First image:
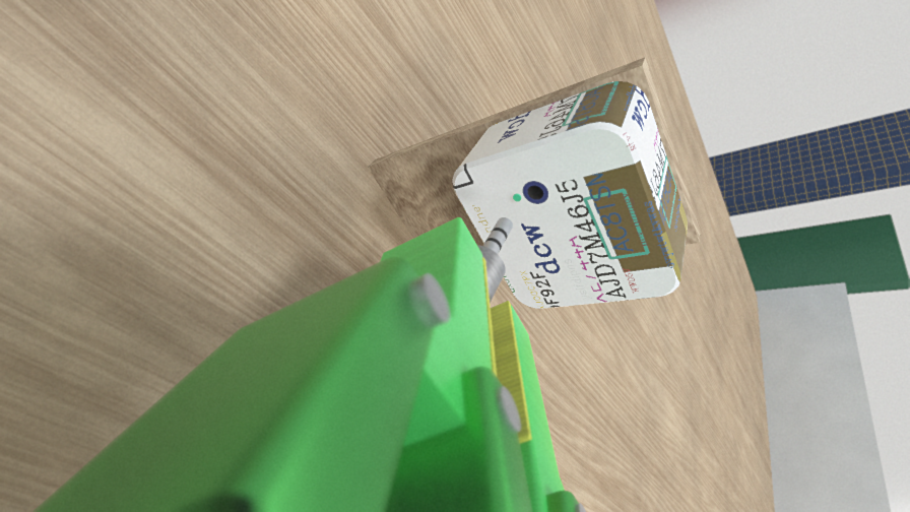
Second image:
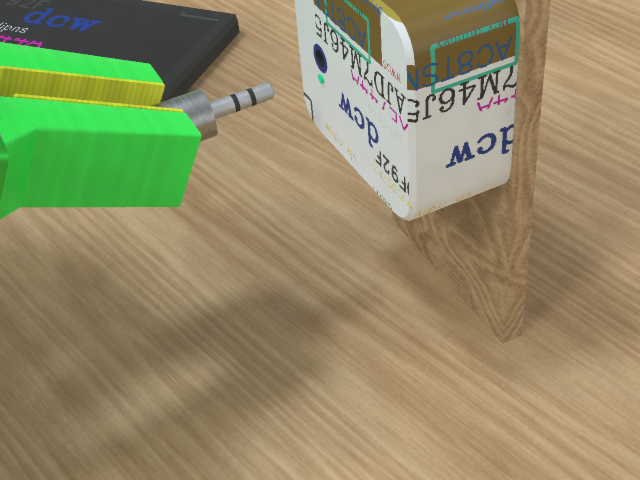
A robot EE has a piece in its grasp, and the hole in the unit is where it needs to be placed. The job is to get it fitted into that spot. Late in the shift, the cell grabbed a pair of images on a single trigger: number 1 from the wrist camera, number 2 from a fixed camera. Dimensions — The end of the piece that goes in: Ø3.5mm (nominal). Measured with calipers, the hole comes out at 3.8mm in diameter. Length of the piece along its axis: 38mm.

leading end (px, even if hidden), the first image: [505, 222]
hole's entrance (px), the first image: [535, 192]
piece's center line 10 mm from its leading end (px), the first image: [489, 251]
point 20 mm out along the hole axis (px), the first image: [507, 246]
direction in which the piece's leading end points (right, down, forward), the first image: [0.40, -0.64, 0.66]
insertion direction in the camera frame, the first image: [0.38, -0.63, 0.68]
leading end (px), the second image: [272, 89]
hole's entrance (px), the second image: [320, 58]
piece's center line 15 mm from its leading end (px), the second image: [202, 114]
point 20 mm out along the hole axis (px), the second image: [228, 88]
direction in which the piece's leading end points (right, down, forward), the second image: [0.89, -0.36, 0.28]
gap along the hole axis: 1.1 cm
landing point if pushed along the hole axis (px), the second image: [321, 73]
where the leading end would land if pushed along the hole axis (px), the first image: [521, 195]

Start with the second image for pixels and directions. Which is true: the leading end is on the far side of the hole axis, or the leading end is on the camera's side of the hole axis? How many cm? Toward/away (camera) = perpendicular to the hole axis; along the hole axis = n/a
far side, 0.2 cm

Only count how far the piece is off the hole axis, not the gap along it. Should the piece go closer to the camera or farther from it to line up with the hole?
Closer

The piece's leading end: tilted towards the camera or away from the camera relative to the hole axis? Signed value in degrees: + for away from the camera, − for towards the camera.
0

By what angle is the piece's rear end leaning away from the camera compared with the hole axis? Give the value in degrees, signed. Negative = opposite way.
0
